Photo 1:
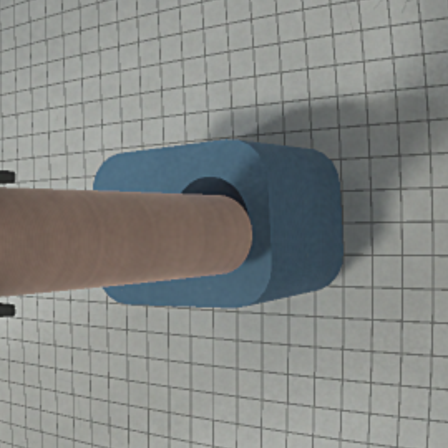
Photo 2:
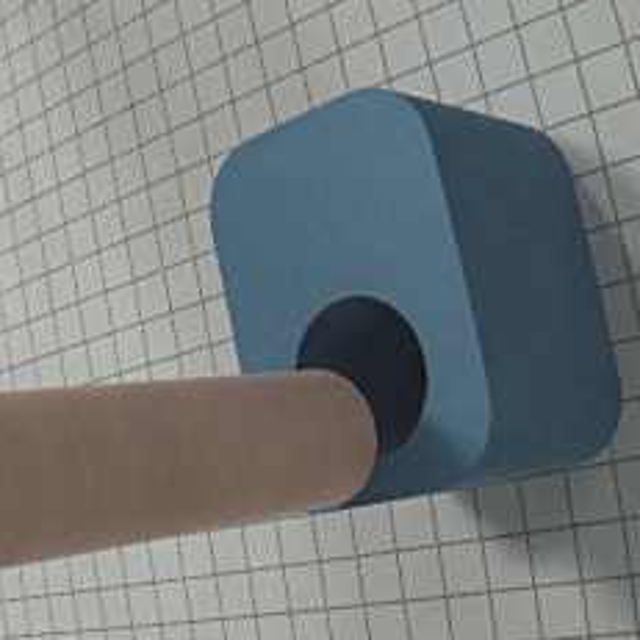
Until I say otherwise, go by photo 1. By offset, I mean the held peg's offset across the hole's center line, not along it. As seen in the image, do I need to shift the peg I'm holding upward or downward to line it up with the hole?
upward
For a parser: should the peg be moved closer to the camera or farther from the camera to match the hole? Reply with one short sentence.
It should be moved farther from the camera.
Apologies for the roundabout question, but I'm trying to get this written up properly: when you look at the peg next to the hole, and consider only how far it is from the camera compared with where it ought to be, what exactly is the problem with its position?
It's too close to the camera
